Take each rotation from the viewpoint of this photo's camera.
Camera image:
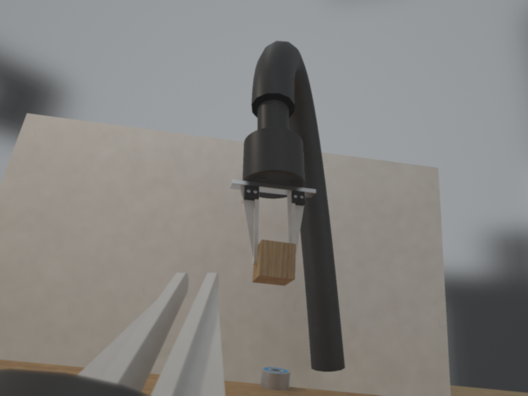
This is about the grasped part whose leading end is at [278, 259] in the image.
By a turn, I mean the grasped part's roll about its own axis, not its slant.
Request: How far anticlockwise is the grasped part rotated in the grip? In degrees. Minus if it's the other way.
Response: -4
